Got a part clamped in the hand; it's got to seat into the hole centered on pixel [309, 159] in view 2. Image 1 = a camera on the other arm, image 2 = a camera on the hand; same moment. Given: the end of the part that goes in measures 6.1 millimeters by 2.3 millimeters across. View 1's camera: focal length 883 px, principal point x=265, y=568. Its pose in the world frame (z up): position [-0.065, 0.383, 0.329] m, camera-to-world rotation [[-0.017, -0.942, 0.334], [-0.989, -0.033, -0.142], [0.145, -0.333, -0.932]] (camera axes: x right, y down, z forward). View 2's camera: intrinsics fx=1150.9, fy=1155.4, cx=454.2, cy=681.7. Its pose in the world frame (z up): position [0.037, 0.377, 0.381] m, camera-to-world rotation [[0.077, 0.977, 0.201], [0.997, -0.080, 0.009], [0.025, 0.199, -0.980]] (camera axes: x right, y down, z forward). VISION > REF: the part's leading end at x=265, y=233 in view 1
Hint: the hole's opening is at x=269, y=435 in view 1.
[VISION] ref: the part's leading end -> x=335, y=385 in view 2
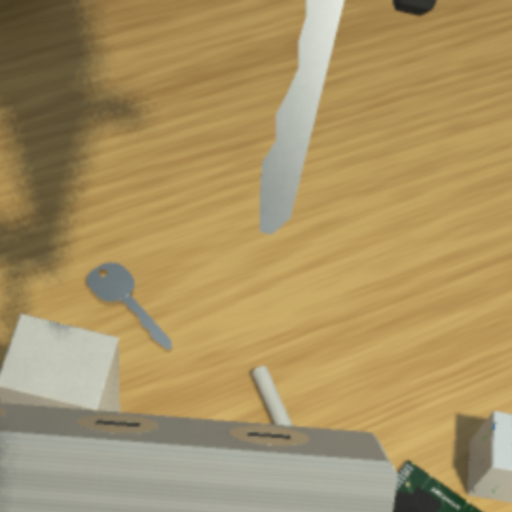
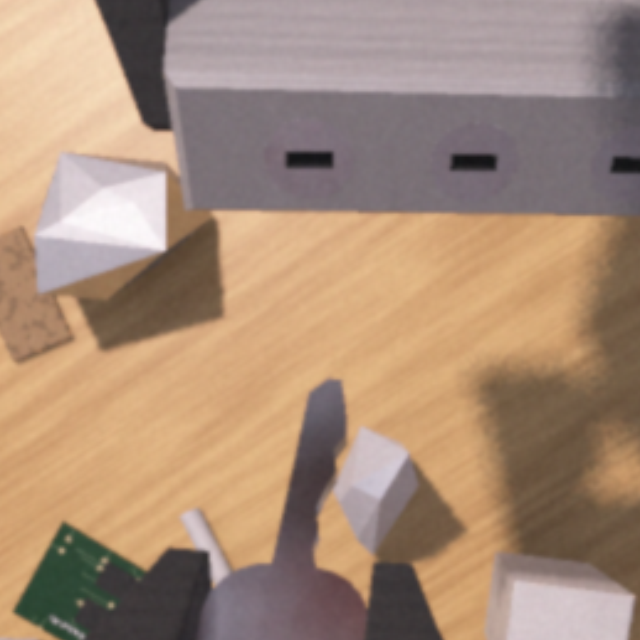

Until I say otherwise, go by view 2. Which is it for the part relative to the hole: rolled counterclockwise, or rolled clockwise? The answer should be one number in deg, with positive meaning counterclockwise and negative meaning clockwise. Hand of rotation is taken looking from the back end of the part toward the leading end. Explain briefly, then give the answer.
Across its leading end, its midline runs from x=328, y=384 to x=341, y=386
Matched to the hole, that would run from x=328, y=384 to x=341, y=386
So it's rolled about 0°
Answer: 0
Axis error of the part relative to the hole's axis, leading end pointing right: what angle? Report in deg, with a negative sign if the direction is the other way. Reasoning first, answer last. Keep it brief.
Leading end at x=335, y=385
30 mm back along its center line: x=299, y=561
If it were straight, that would be at x=340, y=567
The difference has a component of 41.0 px left
At about 8.34 px/mm, that's 41.0 / 8.34 = 4.9 mm
Its back end leans asin(4.9 / 30) = 9° that way, so its leading end points right
Answer: 9
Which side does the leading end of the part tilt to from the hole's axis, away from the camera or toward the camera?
Away
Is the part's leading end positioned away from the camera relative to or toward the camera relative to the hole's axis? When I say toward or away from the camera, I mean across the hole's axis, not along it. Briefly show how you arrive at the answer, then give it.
View 2: leading end at x=335, y=385, hole at x=309, y=159
View 1: leading end at x=265, y=233, hole at x=269, y=435
Let g be the gap along the axis, d the offset away from view 2's camera, and s the offset to the right in view 2
s ≈ 2.7 mm
In view 2 it looks 27.4 mm out along the axis: 0.58 g + 0.82 d - 0.01 s = 27.4
In view 1 it looks 30.3 mm out along the axis: 0.97 g + 0.23 d - 0.01 s = 30.3
Solving: g = 28.0 mm, d = 13.6 mm
Answer: Away
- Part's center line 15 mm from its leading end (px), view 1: x=291, y=126
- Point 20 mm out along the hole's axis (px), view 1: x=281, y=296
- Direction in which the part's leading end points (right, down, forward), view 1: [-0.25, 0.89, 0.38]
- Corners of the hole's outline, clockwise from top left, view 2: x=284, y=150, x=333, y=151, x=333, y=168, x=286, y=168
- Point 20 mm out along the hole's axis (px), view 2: x=311, y=260
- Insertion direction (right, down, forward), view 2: [-0.07, -0.86, 0.50]
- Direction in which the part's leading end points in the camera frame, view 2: [0.09, -0.84, 0.53]
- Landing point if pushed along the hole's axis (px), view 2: x=330, y=245
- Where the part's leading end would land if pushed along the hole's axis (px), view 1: x=251, y=414
